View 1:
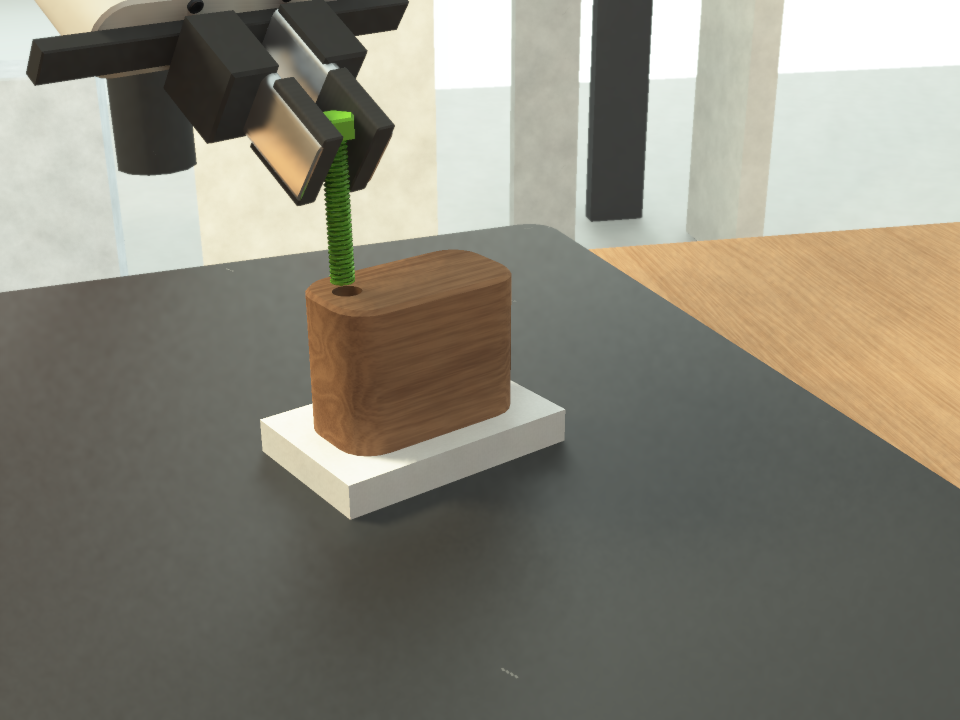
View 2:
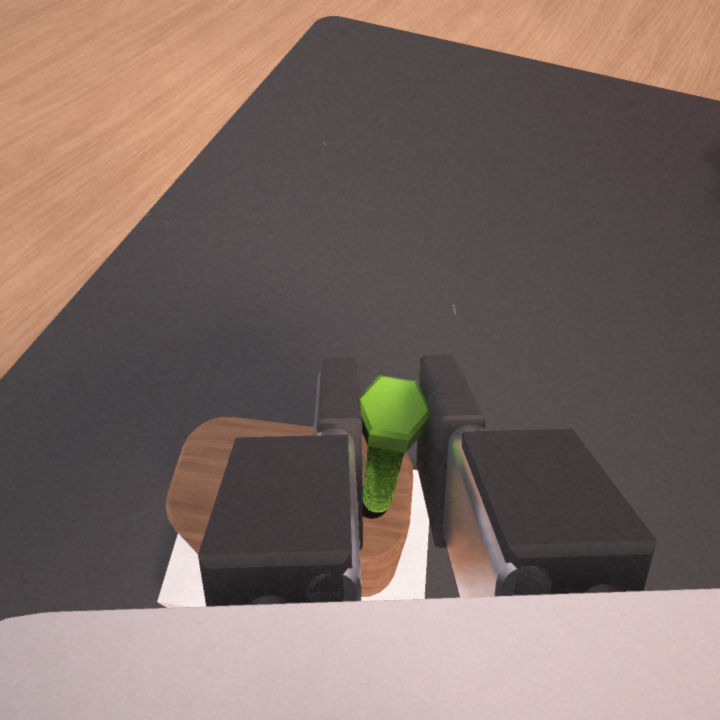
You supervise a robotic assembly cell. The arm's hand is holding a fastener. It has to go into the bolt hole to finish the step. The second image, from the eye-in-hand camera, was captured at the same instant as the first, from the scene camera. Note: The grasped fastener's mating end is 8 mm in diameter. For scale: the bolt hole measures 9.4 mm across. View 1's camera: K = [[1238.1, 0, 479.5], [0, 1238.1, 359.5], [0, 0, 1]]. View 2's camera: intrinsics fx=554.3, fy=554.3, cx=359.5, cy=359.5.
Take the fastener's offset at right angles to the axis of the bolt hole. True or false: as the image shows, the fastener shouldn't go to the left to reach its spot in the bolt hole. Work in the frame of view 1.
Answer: True
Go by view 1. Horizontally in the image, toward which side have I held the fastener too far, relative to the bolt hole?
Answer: The left.
